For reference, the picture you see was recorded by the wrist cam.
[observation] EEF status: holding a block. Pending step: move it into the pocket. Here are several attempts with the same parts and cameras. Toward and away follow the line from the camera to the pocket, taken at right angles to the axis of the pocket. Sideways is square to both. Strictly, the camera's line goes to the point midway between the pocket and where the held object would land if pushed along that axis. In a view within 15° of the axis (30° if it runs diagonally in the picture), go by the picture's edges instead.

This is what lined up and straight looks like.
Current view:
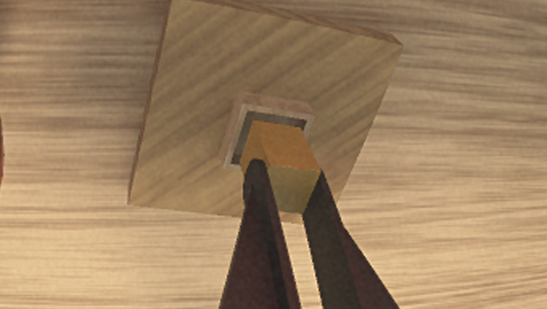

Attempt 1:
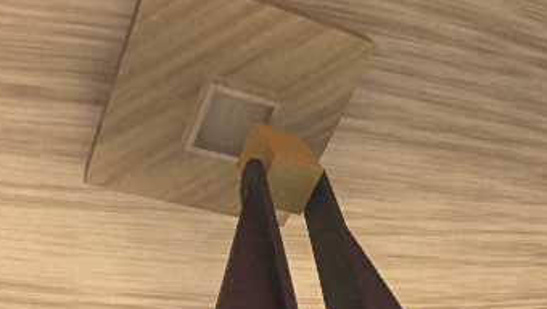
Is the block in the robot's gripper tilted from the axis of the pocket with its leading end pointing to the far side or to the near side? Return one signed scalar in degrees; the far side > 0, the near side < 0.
3

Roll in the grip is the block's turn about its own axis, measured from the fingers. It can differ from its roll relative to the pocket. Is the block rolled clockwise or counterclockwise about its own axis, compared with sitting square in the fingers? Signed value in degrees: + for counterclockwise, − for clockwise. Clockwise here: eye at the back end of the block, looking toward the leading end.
-8

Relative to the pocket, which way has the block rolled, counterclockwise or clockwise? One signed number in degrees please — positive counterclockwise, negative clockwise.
-1

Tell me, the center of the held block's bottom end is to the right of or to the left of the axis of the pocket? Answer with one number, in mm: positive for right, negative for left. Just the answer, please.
6.6

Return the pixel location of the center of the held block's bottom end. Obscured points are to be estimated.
(267, 149)

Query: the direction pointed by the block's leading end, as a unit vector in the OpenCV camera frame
[-0.06, -0.47, 0.88]
